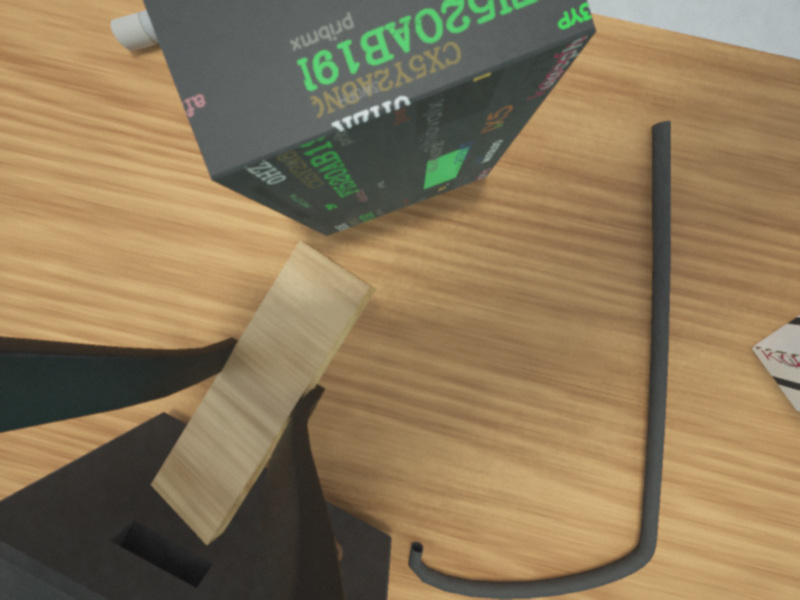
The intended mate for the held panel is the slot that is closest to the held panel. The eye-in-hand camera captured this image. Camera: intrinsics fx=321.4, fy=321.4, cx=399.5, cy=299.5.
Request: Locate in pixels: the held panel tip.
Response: (186, 509)

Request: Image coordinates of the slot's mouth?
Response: (163, 553)

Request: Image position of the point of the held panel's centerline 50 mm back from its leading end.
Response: (262, 387)

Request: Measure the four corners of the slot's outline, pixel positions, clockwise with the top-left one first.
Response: (110, 541), (133, 520), (213, 564), (196, 588)

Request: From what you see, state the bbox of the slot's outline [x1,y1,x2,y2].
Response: [110, 520, 213, 588]

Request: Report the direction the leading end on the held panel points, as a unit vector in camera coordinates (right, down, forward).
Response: [-0.54, 0.84, 0.05]

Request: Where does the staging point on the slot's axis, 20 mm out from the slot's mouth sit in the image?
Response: (190, 502)

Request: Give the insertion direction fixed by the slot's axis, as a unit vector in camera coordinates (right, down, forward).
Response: [-0.48, 0.87, 0.08]

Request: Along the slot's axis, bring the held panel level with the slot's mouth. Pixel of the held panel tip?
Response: (172, 536)

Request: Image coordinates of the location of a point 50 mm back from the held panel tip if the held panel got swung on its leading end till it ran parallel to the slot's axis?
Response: (252, 383)

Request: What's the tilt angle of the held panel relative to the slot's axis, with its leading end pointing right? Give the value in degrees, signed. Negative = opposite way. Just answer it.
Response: -4

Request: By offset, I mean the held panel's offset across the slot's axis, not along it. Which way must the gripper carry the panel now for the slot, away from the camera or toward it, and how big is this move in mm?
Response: Toward the camera, 6.1 mm.

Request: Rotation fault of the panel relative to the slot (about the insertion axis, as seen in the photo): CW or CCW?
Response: CW

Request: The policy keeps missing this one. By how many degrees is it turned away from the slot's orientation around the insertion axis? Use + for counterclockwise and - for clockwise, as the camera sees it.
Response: -15°

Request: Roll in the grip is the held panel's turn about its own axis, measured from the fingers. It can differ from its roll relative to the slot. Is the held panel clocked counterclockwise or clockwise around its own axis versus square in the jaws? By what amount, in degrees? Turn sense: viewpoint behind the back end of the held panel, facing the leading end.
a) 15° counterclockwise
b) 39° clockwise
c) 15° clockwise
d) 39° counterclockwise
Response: c
